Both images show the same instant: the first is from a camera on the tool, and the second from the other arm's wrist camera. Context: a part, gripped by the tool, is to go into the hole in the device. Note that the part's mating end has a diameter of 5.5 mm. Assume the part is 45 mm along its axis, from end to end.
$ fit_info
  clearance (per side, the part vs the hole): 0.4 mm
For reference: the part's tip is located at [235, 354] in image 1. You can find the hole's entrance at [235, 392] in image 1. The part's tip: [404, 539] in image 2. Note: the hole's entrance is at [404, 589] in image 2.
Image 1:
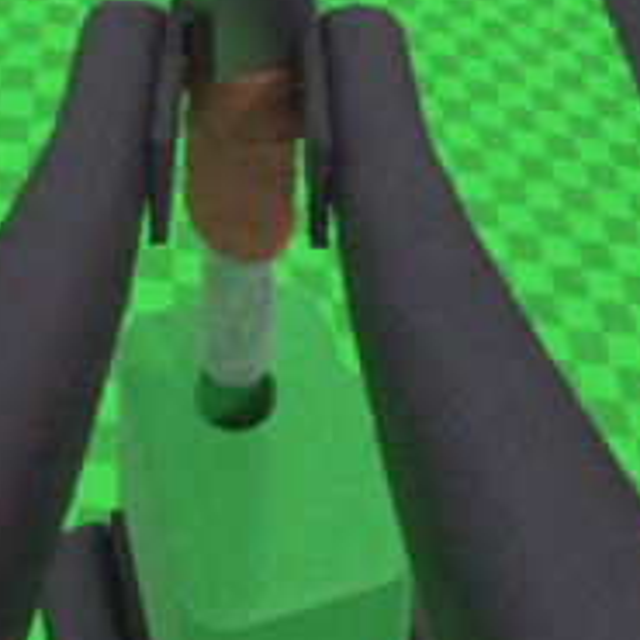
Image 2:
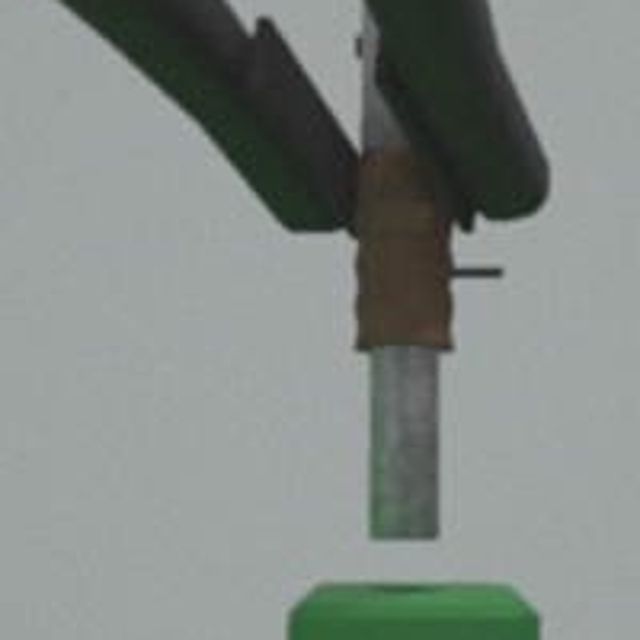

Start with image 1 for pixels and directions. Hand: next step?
It's lined up and straight, so guide it straight in.
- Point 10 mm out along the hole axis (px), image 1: [237, 291]
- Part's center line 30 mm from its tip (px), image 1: [242, 27]
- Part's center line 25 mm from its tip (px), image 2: [404, 218]
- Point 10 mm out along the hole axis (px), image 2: [404, 457]
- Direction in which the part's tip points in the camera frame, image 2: [0.00, 0.99, -0.12]
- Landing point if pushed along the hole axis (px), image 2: [404, 589]
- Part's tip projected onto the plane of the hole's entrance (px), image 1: [235, 392]
